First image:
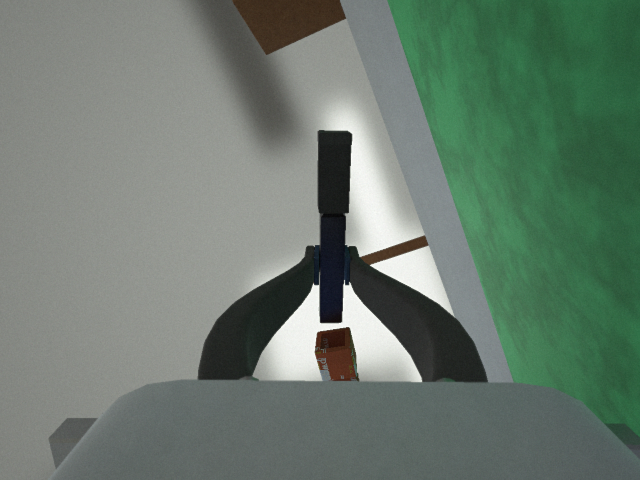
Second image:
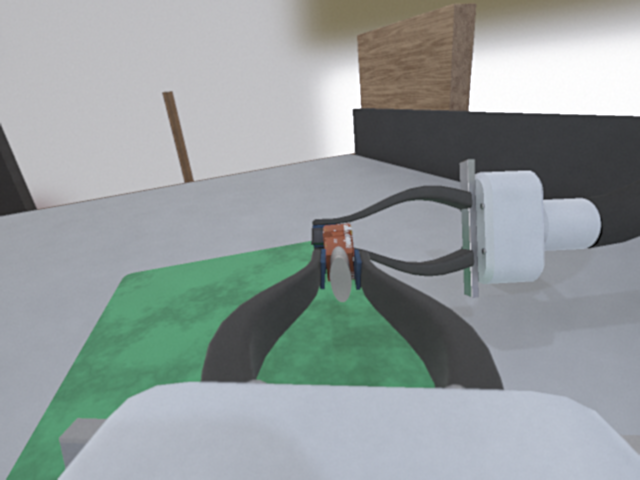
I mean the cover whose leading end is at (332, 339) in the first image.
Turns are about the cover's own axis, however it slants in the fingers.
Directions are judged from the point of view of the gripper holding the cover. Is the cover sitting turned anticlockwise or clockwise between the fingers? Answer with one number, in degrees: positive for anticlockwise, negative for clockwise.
+6
